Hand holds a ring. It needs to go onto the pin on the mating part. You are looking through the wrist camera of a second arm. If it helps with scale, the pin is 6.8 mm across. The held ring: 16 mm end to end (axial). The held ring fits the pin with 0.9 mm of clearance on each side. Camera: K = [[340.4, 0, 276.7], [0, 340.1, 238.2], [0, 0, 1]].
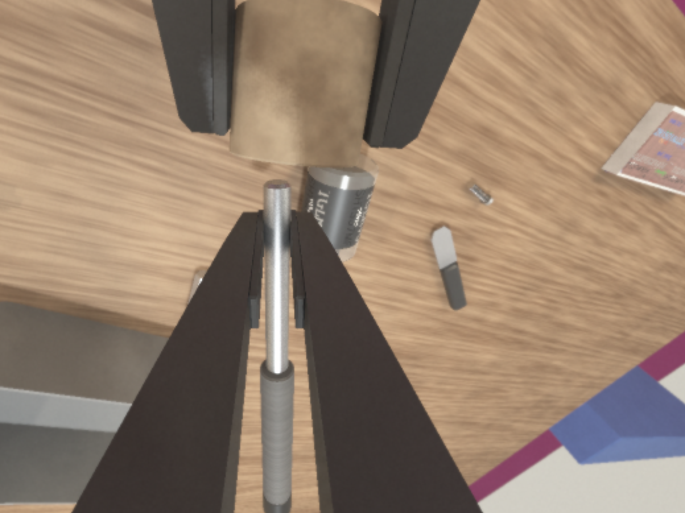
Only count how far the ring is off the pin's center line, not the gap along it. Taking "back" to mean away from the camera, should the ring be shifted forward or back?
back
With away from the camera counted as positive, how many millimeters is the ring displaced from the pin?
-33.3 mm
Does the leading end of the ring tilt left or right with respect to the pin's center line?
left
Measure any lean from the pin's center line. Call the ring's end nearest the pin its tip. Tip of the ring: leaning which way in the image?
Left
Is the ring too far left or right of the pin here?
right
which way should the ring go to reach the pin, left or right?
left
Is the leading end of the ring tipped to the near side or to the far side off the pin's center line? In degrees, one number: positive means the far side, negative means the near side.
-4
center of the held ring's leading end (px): (293, 158)
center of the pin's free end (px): (277, 181)
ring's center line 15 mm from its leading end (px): (306, 34)
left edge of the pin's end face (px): (266, 181)
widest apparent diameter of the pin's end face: 21 px
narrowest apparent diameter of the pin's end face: 5 px
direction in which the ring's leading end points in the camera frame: [-0.09, 0.94, 0.33]
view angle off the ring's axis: 85 degrees
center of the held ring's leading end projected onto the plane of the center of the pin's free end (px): (291, 235)
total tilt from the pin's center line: 7 degrees
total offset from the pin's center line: 33.4 mm
